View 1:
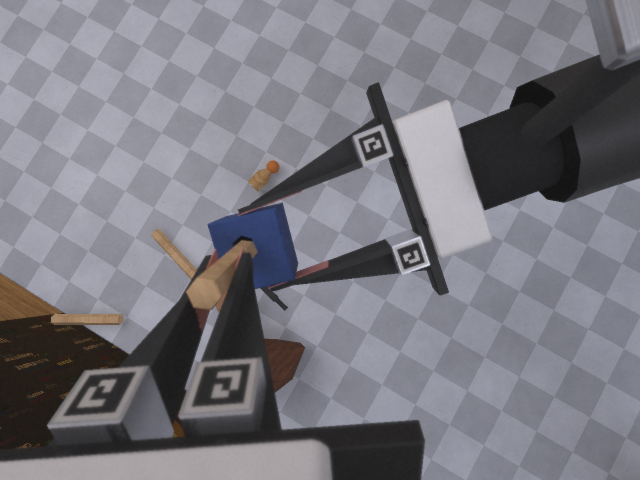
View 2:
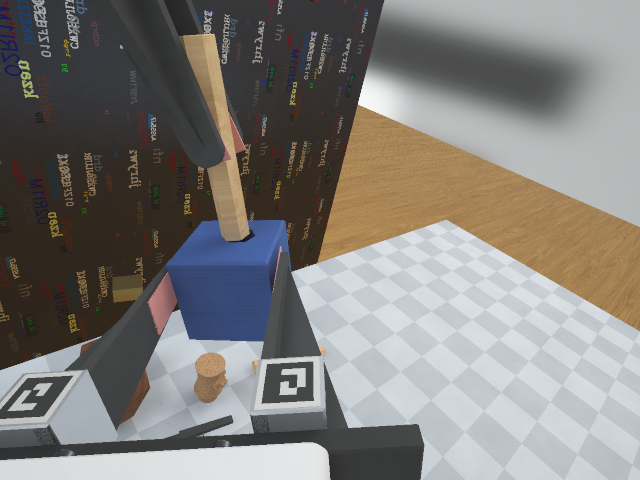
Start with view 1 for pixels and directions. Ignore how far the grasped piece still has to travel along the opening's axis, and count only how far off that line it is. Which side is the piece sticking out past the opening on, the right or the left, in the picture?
right

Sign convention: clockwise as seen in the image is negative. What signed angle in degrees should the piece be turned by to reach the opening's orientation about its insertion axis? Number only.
-8

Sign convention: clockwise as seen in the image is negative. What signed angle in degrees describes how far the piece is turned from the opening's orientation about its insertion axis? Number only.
8

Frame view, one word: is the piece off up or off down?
down

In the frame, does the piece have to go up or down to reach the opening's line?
It has to go up in the frame.
